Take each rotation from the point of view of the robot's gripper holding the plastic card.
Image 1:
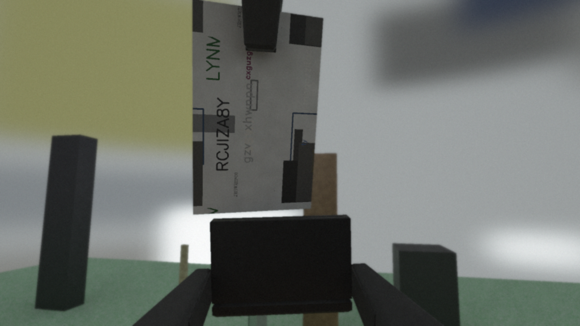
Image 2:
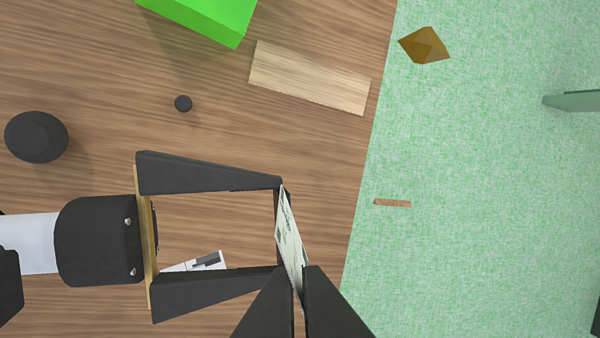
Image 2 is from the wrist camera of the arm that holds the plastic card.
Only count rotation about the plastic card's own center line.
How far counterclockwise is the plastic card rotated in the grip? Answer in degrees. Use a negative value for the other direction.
+16
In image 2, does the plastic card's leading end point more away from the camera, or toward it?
away
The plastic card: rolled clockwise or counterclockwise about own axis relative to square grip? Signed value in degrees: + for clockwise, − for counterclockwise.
-16
